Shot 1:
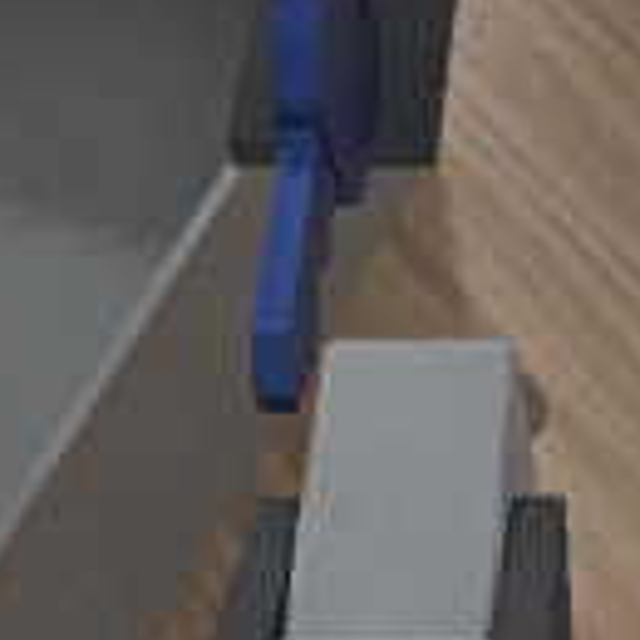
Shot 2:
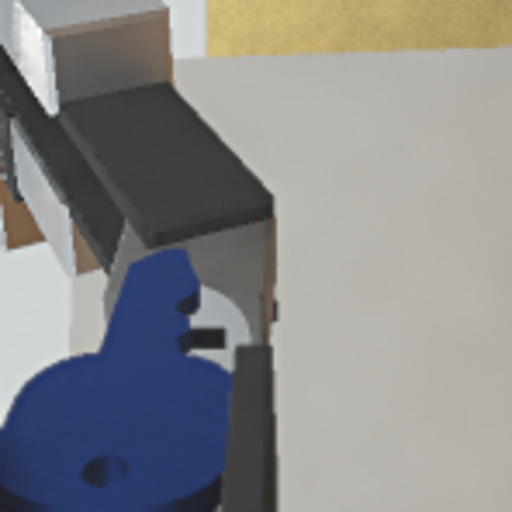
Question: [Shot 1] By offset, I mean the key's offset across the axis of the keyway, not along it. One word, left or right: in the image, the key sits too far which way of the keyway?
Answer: left
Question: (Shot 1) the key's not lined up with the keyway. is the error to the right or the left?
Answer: to the left
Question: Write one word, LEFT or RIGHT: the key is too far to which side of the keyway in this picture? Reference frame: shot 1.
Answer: LEFT
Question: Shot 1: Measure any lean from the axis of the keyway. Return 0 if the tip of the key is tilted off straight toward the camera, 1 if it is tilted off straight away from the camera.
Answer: 1
